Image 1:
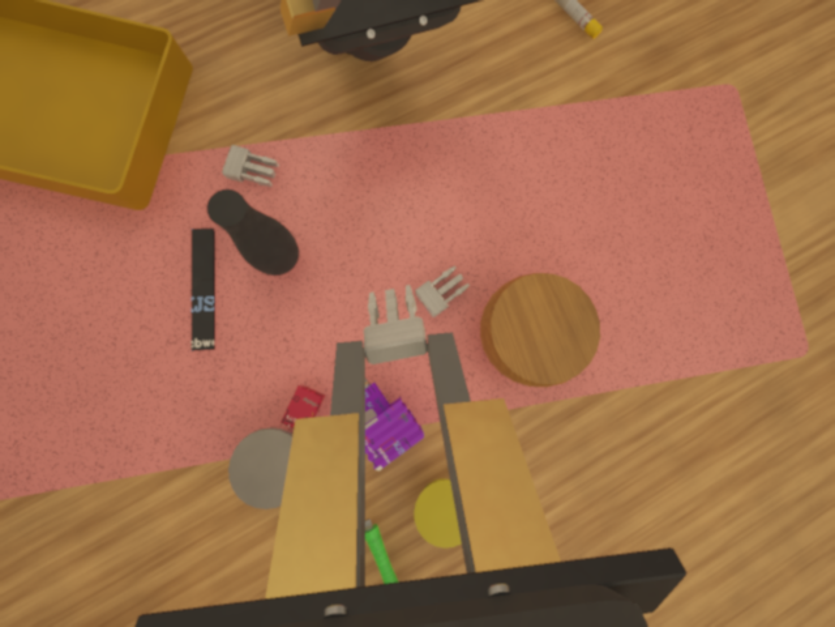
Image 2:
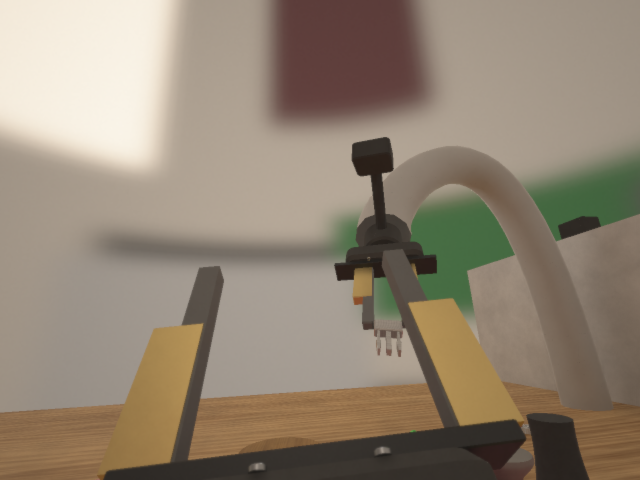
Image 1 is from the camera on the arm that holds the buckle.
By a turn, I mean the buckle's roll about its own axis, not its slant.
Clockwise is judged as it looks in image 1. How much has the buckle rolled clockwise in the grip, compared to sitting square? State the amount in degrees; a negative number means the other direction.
-8.0
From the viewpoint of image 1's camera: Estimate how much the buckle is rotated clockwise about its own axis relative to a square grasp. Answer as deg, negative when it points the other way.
-8.0
